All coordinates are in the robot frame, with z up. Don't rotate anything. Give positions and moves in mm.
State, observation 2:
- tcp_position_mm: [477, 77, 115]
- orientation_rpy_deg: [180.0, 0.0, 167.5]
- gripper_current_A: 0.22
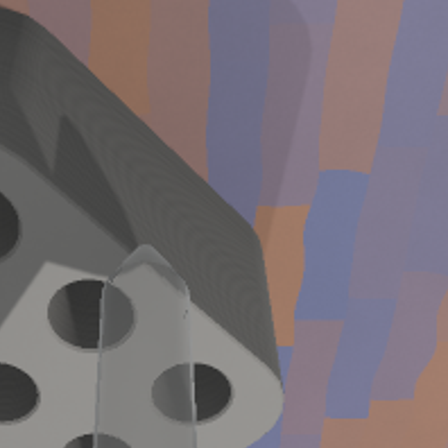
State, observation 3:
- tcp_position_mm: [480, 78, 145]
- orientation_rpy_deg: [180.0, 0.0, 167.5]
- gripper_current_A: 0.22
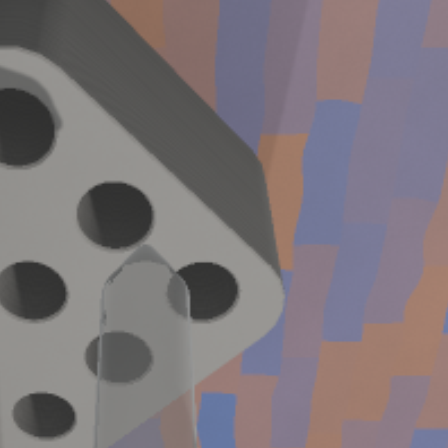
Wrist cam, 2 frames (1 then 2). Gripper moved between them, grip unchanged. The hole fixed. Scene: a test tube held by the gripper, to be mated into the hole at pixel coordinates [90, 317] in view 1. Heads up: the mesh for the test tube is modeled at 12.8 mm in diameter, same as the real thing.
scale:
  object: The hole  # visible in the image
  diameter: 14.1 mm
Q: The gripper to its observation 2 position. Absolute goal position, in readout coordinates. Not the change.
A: [477, 77, 115]
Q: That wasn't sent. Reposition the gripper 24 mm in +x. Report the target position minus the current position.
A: [24, 0, 0]
